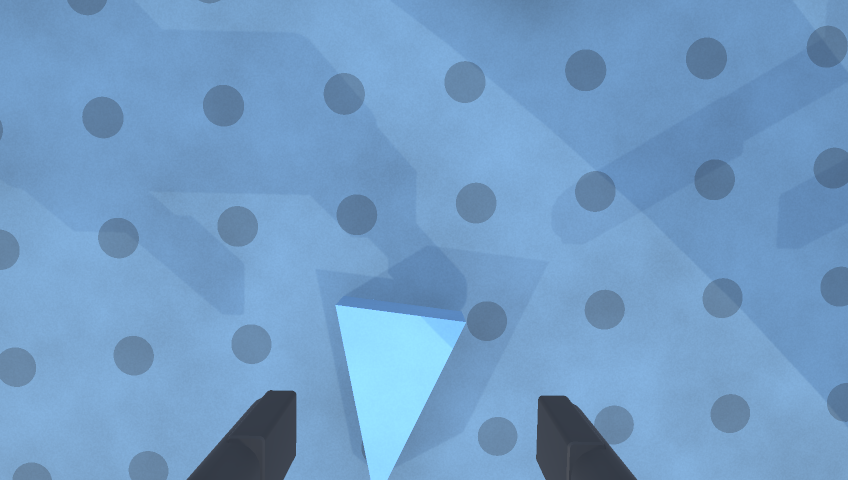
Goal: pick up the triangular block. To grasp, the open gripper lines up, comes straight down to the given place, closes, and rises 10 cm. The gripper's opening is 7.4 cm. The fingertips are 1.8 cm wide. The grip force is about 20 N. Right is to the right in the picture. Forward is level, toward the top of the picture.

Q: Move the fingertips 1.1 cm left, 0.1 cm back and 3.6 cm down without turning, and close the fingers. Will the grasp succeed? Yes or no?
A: No
